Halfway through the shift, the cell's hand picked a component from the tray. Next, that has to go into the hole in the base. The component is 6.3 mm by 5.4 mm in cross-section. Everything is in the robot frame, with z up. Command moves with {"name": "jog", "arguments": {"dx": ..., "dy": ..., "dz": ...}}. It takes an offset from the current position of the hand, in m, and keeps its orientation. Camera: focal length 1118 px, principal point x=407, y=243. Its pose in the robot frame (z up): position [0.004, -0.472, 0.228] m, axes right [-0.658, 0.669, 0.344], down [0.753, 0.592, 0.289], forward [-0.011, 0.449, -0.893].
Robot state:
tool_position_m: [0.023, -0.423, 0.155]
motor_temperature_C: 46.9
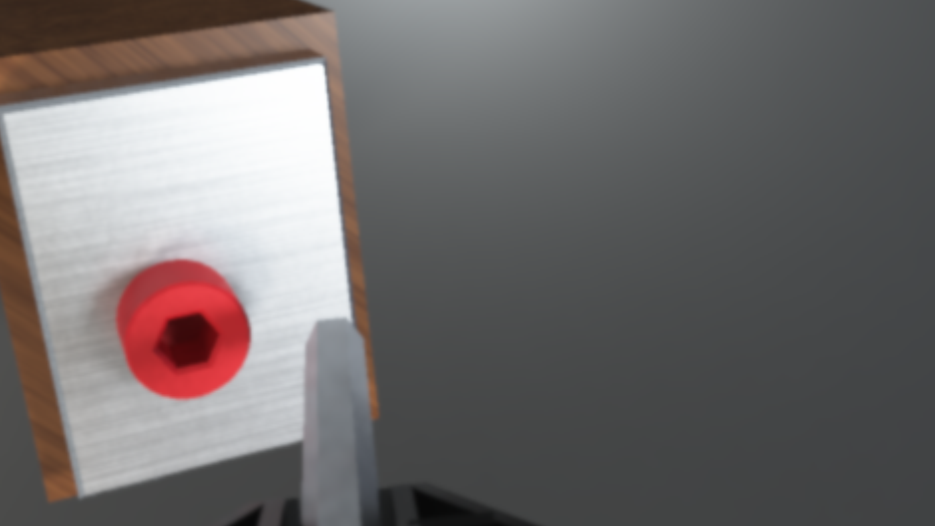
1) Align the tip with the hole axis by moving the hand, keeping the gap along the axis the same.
{"name": "jog", "arguments": {"dx": 0.011, "dy": -0.008, "dz": 0.000}}

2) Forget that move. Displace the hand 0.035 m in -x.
{"name": "jog", "arguments": {"dx": -0.035, "dy": 0.000, "dz": 0.000}}
